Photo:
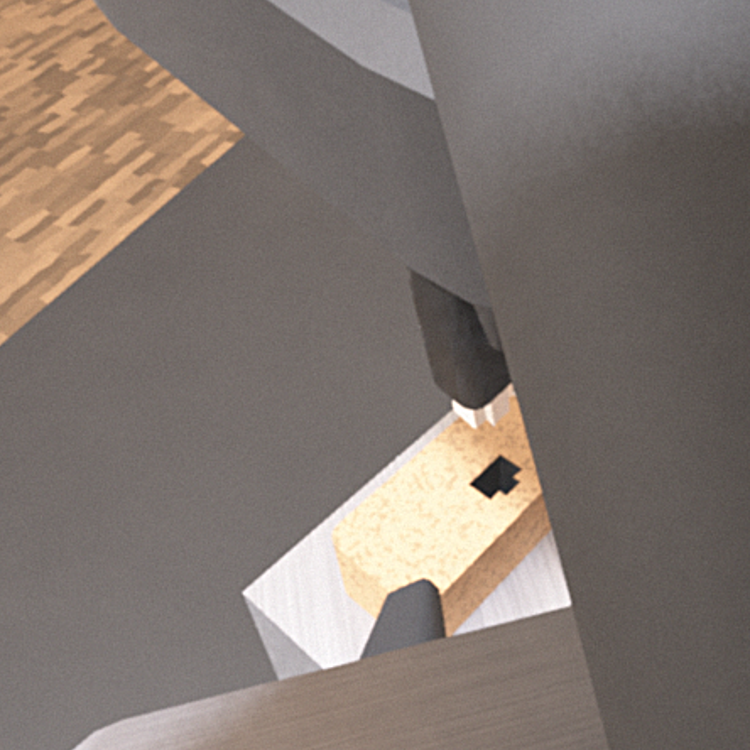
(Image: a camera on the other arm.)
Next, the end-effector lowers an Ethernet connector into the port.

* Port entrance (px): [495, 476]
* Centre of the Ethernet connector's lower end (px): [483, 402]
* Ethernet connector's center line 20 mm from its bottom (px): [477, 358]
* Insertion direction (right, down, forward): [0.03, 0.70, 0.71]
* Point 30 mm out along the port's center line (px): [494, 394]
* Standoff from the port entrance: 27 mm
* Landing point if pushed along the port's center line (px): [485, 477]
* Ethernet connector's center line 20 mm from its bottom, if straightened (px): [482, 338]
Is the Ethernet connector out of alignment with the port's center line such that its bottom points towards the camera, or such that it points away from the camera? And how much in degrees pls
14° away
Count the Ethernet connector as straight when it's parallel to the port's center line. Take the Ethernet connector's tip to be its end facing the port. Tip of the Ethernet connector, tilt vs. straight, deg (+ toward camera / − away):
-14°
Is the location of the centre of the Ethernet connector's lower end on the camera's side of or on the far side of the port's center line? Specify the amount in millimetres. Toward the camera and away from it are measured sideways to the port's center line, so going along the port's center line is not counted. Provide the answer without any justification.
0 mm
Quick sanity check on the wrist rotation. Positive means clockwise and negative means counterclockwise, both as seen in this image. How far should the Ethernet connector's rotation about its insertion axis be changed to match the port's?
-5°
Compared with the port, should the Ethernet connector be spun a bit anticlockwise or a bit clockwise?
anticlockwise
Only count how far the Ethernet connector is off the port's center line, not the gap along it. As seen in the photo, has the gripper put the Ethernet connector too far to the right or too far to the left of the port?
It has put it too far to the left.
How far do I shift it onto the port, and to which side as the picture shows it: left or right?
2 mm to the right
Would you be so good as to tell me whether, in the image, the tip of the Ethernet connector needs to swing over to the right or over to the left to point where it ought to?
It needs to swing 3° over to the left.
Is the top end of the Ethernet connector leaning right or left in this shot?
Left.
